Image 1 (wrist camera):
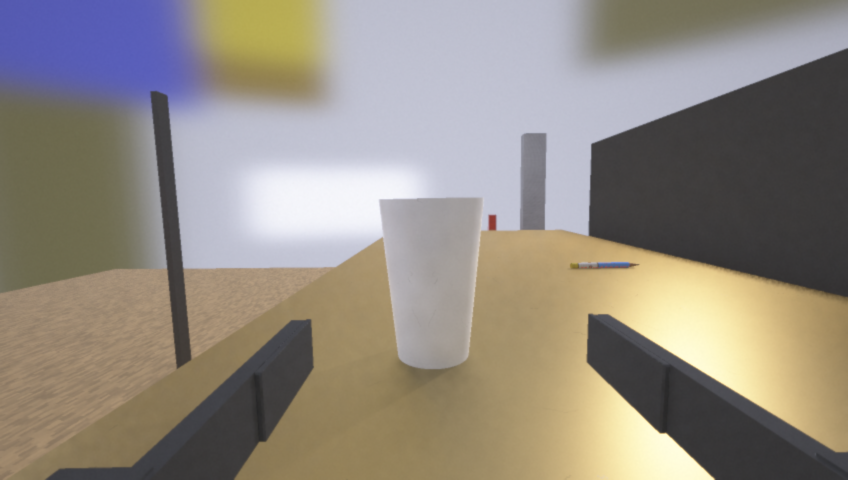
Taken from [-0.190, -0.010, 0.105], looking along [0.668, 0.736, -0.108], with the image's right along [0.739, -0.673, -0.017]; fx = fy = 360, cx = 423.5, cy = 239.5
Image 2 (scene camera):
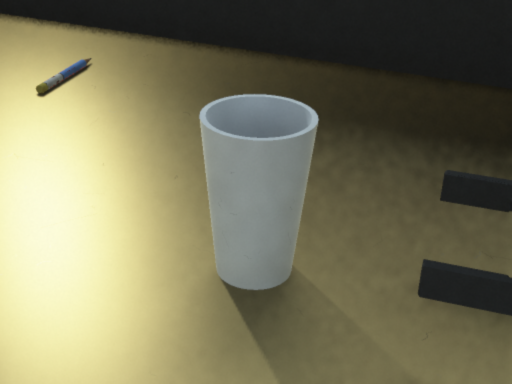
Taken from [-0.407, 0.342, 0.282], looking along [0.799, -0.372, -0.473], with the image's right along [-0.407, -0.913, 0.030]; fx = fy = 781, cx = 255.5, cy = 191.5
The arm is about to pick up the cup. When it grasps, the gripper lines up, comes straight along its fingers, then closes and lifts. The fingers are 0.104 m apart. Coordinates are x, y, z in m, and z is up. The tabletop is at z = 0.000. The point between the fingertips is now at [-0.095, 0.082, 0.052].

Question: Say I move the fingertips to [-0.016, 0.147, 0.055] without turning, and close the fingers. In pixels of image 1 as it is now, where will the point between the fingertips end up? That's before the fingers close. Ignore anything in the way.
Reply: [460, 275]

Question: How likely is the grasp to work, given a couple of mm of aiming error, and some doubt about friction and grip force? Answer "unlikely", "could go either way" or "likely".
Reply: could go either way
